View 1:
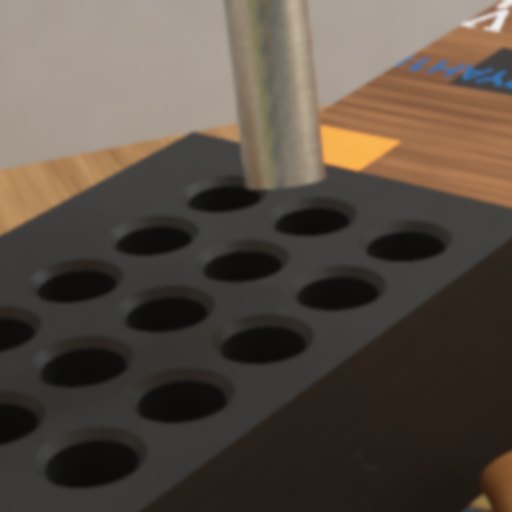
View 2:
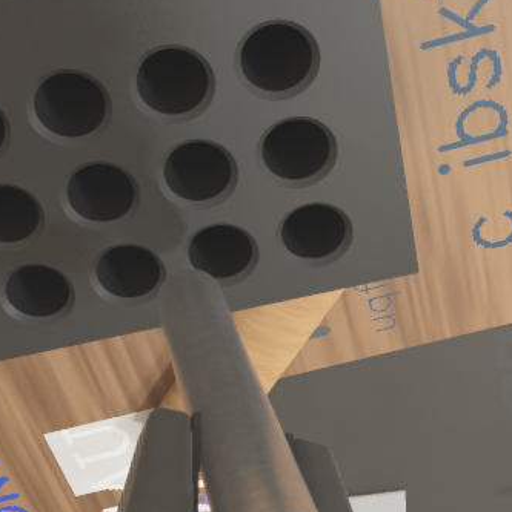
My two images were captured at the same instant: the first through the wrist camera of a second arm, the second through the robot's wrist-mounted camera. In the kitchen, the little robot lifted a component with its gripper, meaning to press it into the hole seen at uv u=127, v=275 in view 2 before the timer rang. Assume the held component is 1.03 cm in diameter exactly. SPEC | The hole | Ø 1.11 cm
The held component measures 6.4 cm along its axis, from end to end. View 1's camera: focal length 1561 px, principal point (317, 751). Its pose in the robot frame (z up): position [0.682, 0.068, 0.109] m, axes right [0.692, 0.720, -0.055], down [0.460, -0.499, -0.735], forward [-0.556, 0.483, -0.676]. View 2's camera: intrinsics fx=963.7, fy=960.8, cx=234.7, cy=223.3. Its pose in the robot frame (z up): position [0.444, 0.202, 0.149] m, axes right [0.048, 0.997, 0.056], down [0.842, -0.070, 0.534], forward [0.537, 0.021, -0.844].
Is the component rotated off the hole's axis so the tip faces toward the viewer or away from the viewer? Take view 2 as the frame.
Away
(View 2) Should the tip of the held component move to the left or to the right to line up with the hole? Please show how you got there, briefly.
Tip at (189, 299), hole at (127, 275)
Gap along the axis ≈ 15.6 mm
Pushed straight in, it lands at (187, 244)
Its miss has a component of 59.1 px to the right
Scale that way ≈ 5.84 px/mm
Offset = 59.1 / 5.84 = 10.1 mm
So: Left
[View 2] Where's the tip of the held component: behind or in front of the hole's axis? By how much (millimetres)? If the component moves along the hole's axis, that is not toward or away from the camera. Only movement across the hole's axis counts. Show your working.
View 2: tip at (189, 299), hole at (127, 275)
View 1: tip at (285, 181), hole at (262, 338)
Let g be the gap along the axis, d the offset away from view 2's camera, and s the offset to the right in view 2
s ≈ 10.1 mm
In view 2 it looks 3.1 mm out along the axis: 0.58 g + 0.81 d - 0.04 s = 3.1
In view 1 it looks 19.1 mm out along the axis: 0.89 g - 0.39 d + 0.26 s = 19.1
Solving: g = 15.5 mm, d = -6.8 mm
So: 6.8 mm in front
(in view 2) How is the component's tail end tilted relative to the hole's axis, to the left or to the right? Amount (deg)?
6 degrees right
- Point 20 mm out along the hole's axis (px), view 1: (249, 186)
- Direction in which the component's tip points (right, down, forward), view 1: [0.11, 0.88, 0.46]
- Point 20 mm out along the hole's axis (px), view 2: (123, 350)
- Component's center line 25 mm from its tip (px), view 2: (214, 372)
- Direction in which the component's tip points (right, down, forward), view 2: [-0.18, -0.32, 0.93]
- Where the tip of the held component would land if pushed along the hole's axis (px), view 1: (293, 295)
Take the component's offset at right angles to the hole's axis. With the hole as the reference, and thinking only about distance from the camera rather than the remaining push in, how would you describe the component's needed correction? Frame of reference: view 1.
Closer to the camera
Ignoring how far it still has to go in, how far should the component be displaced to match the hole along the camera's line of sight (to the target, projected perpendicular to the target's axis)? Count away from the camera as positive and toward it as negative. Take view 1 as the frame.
-11.3 mm
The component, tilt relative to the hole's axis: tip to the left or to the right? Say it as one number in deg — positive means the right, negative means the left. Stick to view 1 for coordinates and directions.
2
